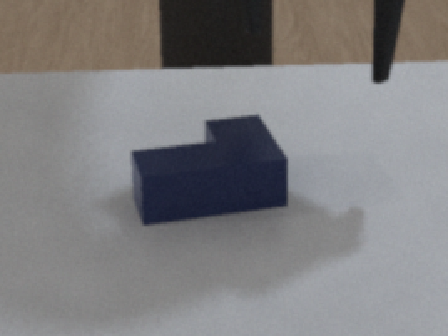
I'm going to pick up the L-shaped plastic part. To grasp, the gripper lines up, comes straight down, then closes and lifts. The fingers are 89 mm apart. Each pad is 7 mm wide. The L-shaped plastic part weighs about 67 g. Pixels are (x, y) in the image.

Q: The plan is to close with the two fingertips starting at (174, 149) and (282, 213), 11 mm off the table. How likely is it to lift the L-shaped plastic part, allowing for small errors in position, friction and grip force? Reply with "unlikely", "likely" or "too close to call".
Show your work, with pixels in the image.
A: Way in: clear.
The fingers overlap it by 15 mm from their tips.
Width at the pads: 33 mm
Once gripped, the pads press on it about 20° from head-on.
Weight: about 67 g
Center of mass: (217, 171), 7 mm horizontally from the middle of where it's gripped
The pads can hold that.
Answer: likely
